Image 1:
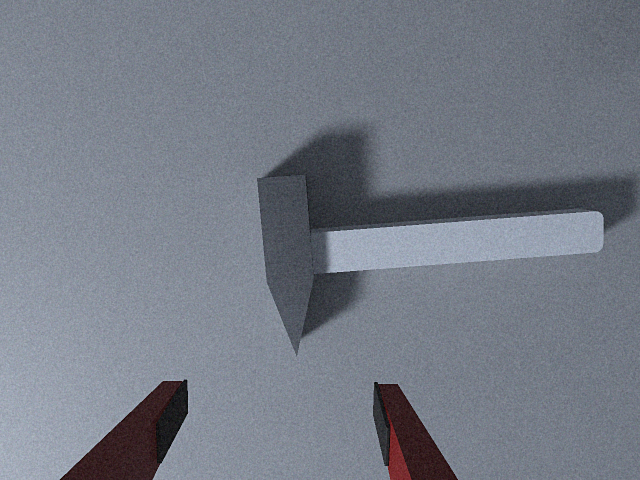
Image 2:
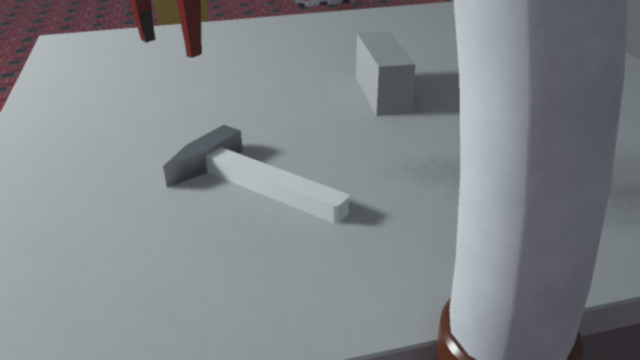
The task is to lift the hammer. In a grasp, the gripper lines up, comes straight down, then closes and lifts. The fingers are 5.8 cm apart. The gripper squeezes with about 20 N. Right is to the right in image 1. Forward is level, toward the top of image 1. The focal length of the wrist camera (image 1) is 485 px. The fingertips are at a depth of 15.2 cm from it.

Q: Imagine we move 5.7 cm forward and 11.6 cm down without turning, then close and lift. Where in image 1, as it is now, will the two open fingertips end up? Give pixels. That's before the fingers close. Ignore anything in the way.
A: (240, 194) and (349, 196)

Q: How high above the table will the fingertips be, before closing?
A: 1.6 cm

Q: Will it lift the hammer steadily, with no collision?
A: Yes
